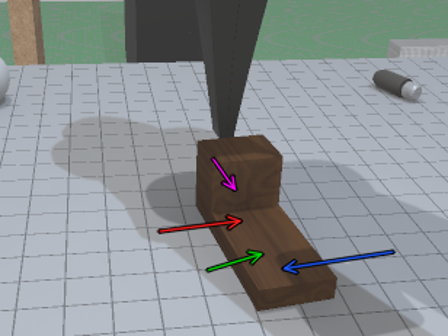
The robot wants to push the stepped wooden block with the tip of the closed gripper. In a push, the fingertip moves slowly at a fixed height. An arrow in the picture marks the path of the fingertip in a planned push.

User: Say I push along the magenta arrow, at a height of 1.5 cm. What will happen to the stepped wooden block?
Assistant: It slides along with almost no turn.
